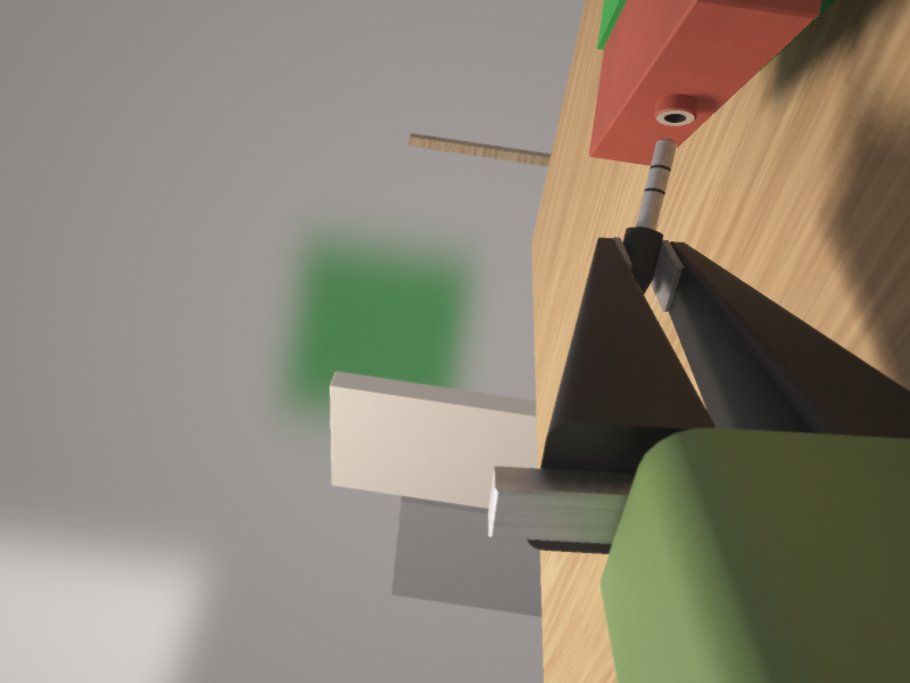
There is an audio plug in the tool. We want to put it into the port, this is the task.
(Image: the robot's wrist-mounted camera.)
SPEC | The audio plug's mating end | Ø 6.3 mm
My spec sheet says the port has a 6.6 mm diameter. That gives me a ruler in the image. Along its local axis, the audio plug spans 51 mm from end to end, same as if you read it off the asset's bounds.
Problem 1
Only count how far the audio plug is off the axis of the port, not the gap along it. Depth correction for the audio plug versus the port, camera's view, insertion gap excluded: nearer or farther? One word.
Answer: nearer
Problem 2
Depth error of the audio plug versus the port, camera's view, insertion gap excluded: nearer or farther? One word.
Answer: farther
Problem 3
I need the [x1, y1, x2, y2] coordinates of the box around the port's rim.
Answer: [663, 113, 686, 122]
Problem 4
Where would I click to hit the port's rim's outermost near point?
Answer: (675, 113)
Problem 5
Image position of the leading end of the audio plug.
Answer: (667, 141)
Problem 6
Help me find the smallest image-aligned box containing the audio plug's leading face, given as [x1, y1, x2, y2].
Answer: [660, 138, 674, 144]
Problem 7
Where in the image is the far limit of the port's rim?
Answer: (674, 122)
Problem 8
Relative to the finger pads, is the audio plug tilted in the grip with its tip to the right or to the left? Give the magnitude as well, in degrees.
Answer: Right, 11 deg
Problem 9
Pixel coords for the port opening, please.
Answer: (675, 118)
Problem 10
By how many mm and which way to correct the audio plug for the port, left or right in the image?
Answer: 1 mm right
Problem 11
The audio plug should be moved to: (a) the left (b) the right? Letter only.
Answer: b
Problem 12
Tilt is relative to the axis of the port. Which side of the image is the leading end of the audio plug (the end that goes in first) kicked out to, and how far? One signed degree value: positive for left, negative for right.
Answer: -6°
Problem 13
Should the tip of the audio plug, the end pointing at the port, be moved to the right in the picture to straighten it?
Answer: No
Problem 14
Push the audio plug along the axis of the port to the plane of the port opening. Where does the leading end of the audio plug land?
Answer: (669, 123)
